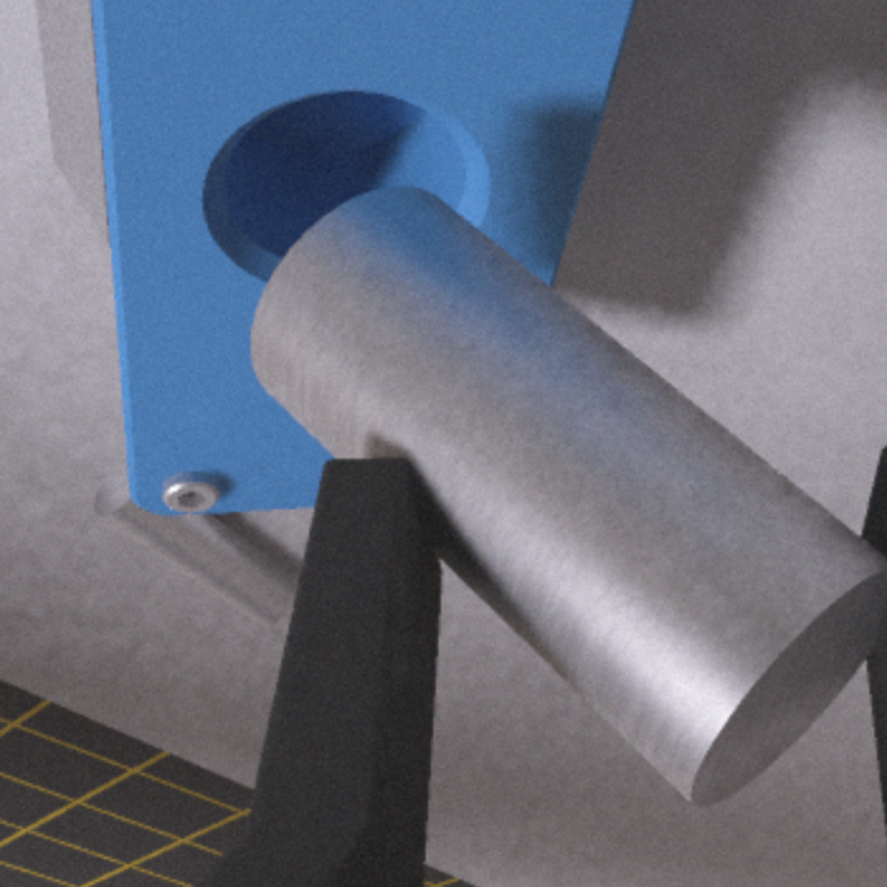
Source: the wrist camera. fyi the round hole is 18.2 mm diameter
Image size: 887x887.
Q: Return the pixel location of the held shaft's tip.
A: (359, 300)
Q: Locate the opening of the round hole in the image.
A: (349, 201)
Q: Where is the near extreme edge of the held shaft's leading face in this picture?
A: (340, 205)
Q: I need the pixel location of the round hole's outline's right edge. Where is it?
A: (469, 185)
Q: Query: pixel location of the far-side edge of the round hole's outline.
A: (362, 281)
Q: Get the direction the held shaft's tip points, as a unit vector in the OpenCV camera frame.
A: [-0.69, -0.60, 0.41]
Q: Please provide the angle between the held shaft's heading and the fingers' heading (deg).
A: 43
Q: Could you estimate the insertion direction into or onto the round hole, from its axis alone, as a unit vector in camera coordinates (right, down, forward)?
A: [-0.21, -0.83, 0.52]
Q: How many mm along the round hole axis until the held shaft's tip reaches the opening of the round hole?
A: 11.8 mm
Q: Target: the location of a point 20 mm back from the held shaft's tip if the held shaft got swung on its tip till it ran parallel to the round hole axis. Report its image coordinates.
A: (399, 545)
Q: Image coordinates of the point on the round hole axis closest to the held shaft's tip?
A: (369, 321)
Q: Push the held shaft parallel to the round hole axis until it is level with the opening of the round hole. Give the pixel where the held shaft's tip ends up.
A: (340, 178)
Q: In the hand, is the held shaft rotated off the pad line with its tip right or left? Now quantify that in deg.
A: 43° left
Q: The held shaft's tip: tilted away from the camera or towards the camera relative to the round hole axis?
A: Away
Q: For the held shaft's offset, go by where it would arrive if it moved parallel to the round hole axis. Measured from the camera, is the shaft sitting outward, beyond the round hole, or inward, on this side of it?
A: Inward
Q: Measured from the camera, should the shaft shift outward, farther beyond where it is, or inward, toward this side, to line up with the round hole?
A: Outward
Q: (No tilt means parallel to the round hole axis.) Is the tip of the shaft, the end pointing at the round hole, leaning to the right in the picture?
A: No
